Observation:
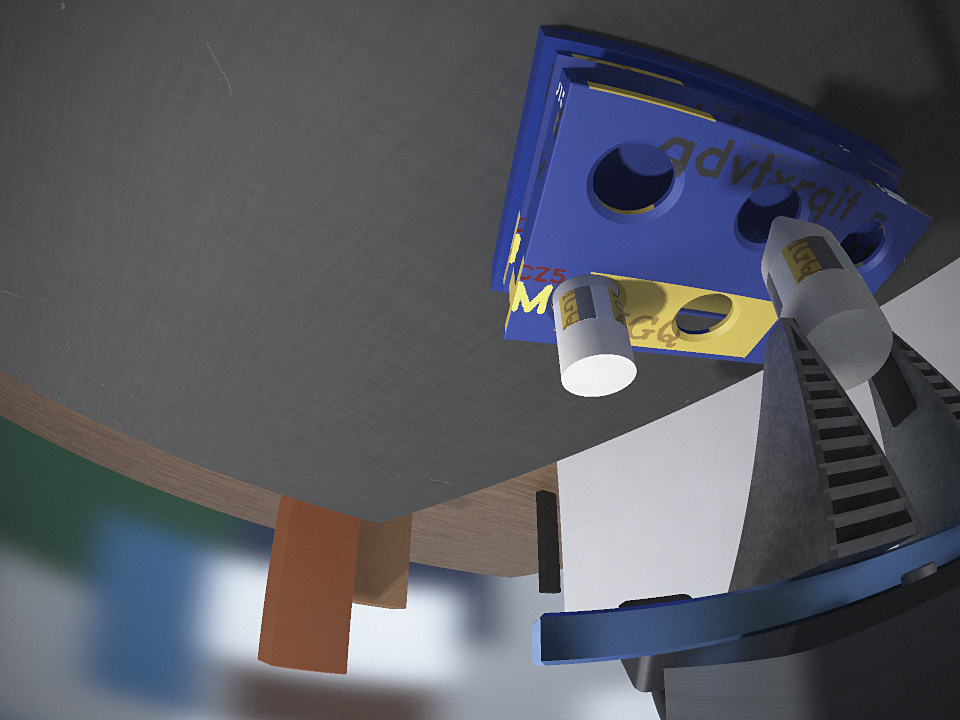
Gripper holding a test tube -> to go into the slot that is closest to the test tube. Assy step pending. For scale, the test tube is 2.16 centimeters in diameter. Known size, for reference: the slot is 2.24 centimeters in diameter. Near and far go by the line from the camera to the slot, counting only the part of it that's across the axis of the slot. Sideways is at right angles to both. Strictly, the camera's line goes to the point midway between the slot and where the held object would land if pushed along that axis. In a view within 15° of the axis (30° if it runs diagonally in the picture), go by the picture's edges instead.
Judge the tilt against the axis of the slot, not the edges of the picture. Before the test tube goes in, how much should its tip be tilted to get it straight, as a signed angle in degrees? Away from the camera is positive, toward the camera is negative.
-15.9°
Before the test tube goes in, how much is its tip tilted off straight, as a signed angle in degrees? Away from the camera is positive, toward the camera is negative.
+15.9°
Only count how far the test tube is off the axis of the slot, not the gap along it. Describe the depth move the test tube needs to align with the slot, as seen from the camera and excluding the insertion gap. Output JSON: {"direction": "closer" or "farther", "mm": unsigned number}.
{"direction": "farther", "mm": 6.0}
